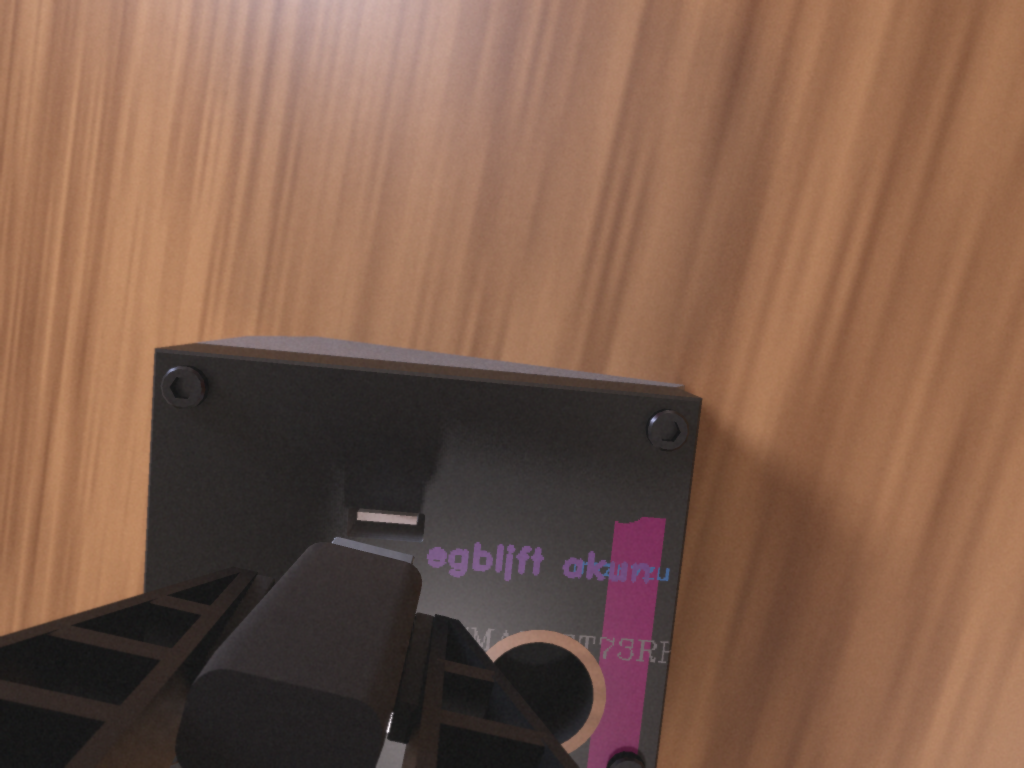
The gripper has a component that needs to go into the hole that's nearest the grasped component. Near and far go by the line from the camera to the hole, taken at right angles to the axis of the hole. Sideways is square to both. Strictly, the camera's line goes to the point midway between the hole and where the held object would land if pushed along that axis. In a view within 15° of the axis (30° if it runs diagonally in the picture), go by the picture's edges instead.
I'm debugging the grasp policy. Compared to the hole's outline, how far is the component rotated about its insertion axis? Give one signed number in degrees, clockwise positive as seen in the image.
10°

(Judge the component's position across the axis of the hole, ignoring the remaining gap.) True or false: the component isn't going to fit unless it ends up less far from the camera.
True

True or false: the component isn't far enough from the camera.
False

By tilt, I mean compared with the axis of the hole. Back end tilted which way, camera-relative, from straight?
Toward the camera.

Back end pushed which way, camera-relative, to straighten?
Away from the camera.

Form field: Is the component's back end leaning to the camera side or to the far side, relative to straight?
The back end leans 4° to the camera side.
